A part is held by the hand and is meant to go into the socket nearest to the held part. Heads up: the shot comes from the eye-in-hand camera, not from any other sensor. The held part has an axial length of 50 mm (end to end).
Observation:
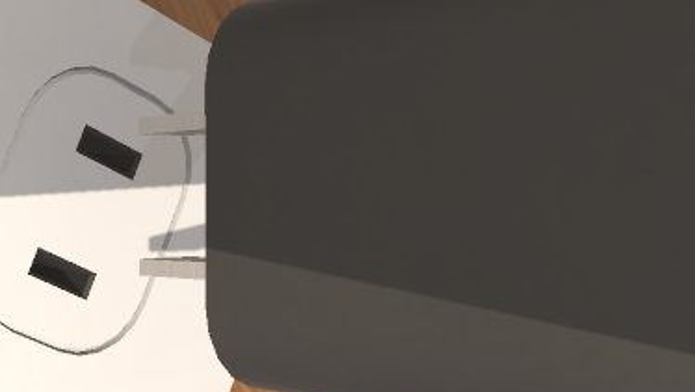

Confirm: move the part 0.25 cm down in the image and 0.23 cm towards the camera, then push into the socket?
Not yet. Tilt the part's rear end 6° down in the image and 4° towards the camera, pivoting on its tip. Roll it 22° clockwise, as seen from its rear end. Then make that move, and guide it straight in.

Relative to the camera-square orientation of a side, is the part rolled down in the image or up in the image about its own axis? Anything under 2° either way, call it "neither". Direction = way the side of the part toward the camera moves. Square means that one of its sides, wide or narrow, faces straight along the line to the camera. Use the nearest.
neither
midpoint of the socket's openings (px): (86, 213)
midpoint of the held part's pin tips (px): (161, 196)
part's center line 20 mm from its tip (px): (365, 193)
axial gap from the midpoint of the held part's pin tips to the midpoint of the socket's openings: 0.73 cm
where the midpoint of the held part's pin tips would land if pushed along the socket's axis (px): (109, 190)
